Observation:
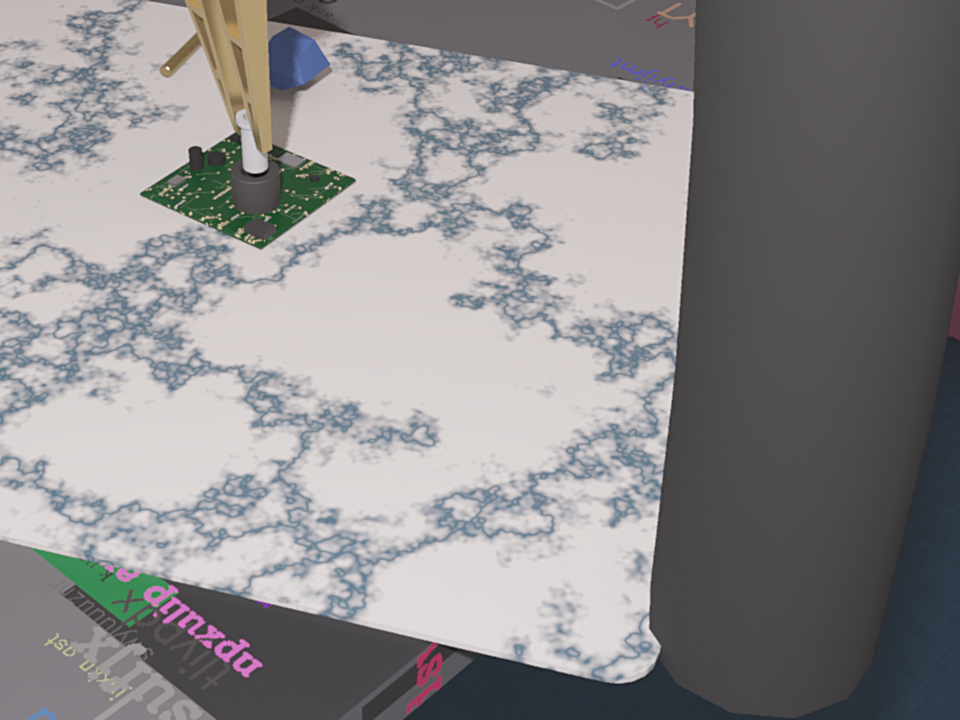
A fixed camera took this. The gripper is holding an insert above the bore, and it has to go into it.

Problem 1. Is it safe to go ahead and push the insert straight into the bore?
Yes. It's lined up and straight, so guide it straight in.
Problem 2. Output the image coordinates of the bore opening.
x=254, y=169
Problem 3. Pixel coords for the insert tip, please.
x=255, y=166
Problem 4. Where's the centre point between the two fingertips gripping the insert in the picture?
x=252, y=139
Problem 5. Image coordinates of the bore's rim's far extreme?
x=254, y=162
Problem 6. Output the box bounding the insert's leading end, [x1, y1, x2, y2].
[243, 159, 267, 172]
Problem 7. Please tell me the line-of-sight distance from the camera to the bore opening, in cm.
67.0 cm
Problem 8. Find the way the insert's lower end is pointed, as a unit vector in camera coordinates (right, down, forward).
[-0.03, 0.78, 0.63]
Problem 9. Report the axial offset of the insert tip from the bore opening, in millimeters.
1 mm
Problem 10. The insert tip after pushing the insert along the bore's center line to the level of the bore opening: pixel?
x=255, y=169
